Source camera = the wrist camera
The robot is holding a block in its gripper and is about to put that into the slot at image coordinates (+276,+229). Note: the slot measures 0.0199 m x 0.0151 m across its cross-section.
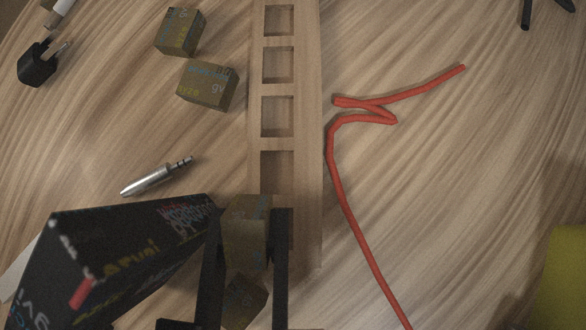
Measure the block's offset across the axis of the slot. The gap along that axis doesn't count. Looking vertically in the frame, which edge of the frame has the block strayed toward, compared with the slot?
The top edge
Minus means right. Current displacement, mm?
6.9 mm
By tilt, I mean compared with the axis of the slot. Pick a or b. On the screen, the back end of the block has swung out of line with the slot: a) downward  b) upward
a
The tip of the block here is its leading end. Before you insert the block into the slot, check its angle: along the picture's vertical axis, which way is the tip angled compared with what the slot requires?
Up
